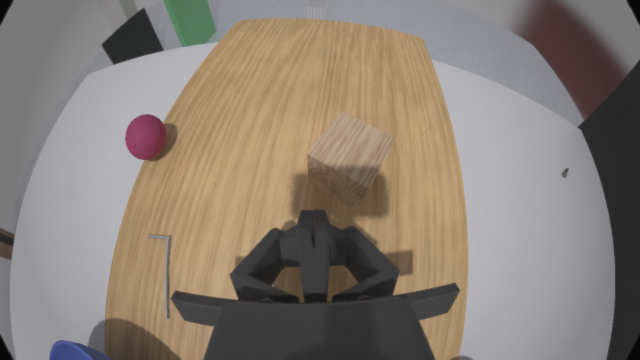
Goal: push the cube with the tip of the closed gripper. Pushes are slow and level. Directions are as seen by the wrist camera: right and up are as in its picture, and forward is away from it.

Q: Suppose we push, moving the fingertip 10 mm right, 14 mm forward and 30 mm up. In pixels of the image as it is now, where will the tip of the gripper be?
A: (327, 178)

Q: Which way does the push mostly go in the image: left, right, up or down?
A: up

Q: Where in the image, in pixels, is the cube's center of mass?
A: (349, 161)

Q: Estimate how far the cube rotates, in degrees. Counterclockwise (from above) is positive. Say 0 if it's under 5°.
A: -14

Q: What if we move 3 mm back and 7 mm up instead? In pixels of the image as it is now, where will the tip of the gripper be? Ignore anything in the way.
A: (313, 213)
